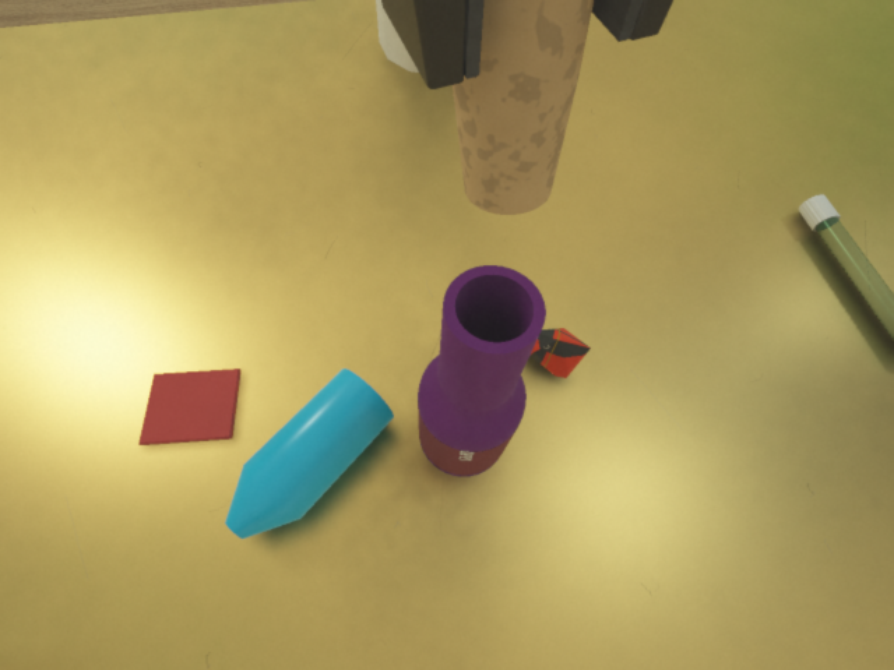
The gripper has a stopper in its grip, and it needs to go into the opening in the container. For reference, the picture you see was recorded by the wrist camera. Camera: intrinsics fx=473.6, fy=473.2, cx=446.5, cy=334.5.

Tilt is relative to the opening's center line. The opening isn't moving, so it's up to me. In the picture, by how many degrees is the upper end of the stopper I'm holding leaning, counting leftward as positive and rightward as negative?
7°

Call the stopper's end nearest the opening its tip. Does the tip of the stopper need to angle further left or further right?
Further left

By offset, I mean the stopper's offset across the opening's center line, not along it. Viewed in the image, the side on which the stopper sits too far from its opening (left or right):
Left

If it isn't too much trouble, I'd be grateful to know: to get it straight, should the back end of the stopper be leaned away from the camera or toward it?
Toward

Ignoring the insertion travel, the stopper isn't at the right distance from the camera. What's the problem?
It's too far from the camera.

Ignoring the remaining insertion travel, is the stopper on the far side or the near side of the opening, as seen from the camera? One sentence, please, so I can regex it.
It is on the far side.
